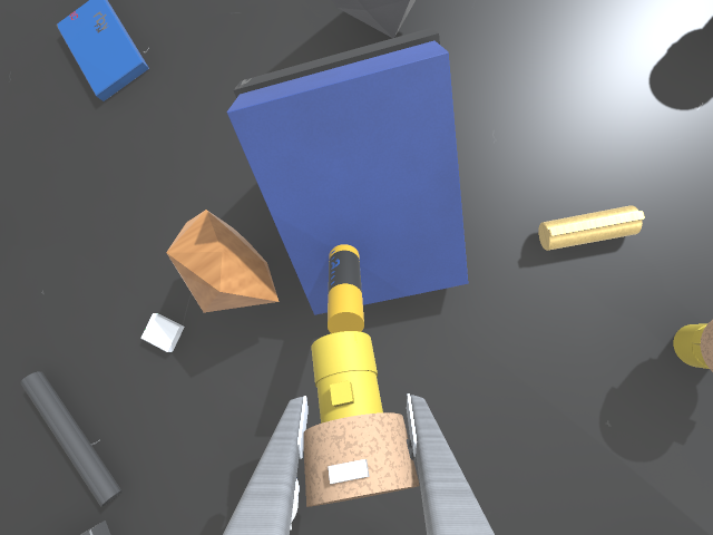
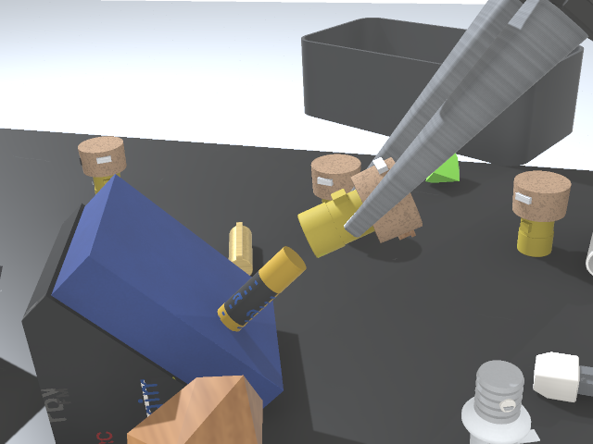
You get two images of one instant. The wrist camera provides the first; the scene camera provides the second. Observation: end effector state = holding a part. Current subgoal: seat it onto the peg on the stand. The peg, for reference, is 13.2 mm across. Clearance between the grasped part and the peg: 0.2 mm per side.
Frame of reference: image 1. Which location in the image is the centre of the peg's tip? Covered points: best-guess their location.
[345, 325]

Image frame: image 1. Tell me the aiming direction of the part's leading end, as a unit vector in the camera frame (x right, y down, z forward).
[-0.16, -0.84, 0.51]

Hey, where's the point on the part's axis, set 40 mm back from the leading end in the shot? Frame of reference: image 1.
[361, 479]

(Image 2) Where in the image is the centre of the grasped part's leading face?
[307, 236]

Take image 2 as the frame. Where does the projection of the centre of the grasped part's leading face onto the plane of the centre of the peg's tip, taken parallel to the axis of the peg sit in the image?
[288, 254]

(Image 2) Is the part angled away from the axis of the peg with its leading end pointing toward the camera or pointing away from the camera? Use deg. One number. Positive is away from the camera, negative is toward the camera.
-12

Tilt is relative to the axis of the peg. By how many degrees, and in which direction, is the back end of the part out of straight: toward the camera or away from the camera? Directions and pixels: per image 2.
12°, away from the camera

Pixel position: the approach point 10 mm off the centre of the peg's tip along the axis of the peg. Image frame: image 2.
[311, 242]

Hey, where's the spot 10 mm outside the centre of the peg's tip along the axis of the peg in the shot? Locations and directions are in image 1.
[346, 347]

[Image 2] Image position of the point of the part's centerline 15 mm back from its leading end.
[340, 221]

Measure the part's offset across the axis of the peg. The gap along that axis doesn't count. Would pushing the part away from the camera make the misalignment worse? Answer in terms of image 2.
No

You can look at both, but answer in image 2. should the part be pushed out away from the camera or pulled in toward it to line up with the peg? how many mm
pushed out away from the camera, 2 mm

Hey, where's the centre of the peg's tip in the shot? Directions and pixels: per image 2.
[294, 258]

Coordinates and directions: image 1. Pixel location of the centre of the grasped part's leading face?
[341, 342]

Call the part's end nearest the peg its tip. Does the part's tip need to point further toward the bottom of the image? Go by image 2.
Yes

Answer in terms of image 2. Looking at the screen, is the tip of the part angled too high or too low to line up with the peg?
Too high

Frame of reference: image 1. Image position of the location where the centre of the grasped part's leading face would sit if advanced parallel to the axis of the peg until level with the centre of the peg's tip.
[340, 318]
